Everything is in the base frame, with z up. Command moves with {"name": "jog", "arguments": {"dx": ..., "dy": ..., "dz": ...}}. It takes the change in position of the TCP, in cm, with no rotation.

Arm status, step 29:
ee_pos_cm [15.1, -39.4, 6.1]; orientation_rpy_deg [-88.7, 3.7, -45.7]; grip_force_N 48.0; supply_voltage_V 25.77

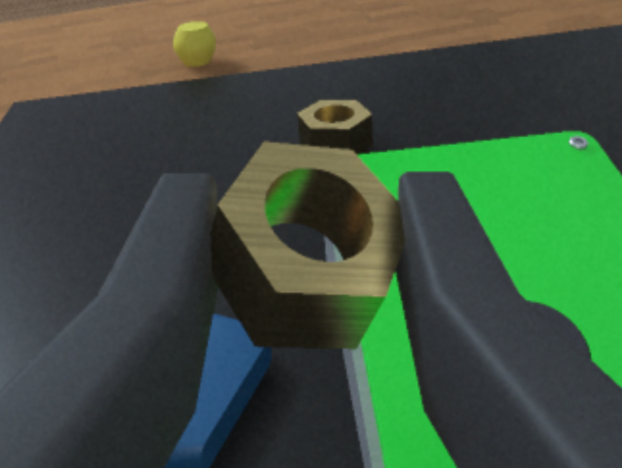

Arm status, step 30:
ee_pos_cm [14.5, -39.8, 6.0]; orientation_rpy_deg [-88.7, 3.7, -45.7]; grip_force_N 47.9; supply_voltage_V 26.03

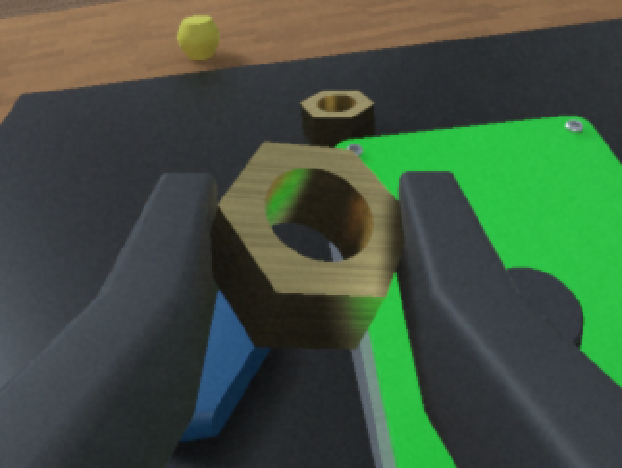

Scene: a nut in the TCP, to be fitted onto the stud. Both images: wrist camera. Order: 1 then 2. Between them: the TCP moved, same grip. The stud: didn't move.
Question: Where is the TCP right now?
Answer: [14.5, -39.8, 6.0]
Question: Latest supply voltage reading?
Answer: 26.03 V
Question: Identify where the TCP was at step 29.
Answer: [15.1, -39.4, 6.1]
